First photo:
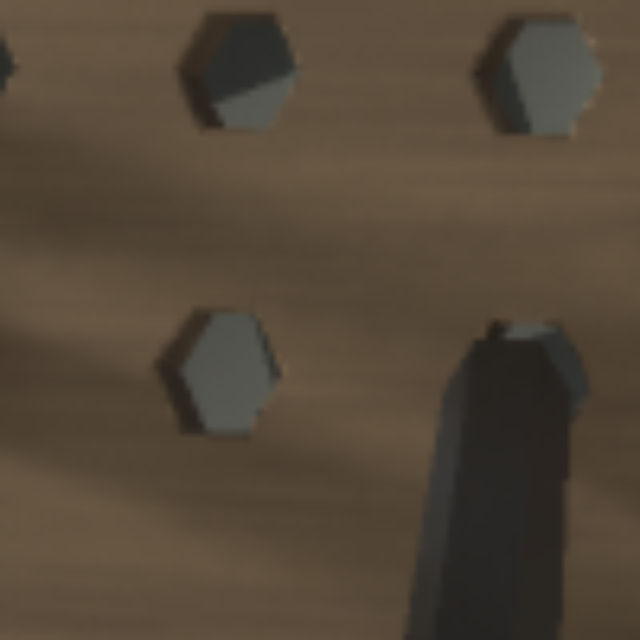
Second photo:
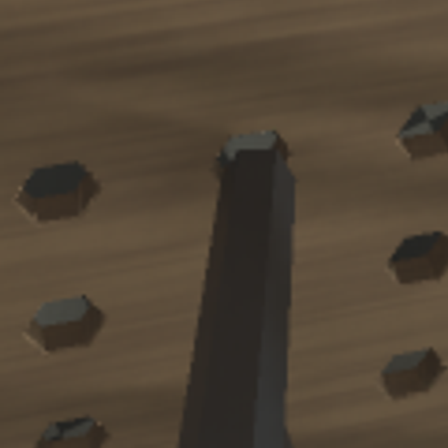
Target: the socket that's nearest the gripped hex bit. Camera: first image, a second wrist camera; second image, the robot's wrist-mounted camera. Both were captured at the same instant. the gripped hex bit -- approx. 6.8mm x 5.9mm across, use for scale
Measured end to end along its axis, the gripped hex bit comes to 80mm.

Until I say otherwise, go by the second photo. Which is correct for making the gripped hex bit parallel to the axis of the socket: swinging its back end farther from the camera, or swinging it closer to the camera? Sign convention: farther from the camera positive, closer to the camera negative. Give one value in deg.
26

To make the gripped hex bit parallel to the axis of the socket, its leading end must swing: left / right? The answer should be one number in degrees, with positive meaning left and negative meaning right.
9

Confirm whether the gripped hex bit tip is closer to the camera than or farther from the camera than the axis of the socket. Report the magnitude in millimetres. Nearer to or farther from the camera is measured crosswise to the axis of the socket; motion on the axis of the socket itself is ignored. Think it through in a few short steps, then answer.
The second photo: leading end at (258, 178), socket at (251, 162)
The first photo: leading end at (507, 389), socket at (522, 384)
Let g be the gap along the axis, d the offset away from the second photo's camera, and s the offset to the right in the second photo
s ≈ 0.1 mm
In the second photo it looks 1.5 mm out along the axis: 0.7 g + 0.71 d = 1.5
In the first photo it looks 0.3 mm across the axis (down is positive): -0.96 d + 0.29 s = 0.3
Solving: g = 2.4 mm, d = -0.3 mm
Final answer: 0.3 mm closer

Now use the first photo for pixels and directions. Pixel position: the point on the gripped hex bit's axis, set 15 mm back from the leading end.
(495, 506)

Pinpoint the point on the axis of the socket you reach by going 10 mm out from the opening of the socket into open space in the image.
(460, 381)

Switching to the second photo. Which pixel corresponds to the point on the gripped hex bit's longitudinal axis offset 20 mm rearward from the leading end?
(248, 270)

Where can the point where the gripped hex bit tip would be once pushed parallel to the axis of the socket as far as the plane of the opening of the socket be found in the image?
(251, 160)

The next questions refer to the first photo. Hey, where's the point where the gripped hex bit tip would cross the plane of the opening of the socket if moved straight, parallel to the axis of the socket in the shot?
(522, 390)

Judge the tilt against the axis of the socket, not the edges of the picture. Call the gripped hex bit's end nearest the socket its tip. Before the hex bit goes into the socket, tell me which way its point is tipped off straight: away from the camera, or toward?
Away
